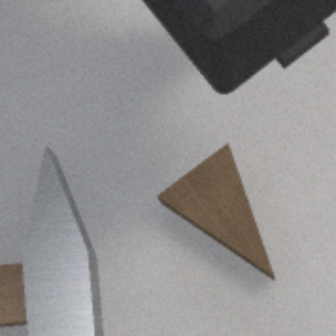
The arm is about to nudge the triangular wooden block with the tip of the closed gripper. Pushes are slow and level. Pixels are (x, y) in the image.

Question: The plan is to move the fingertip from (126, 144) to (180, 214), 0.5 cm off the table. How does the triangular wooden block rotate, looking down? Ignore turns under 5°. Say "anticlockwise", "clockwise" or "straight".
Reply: anticlockwise
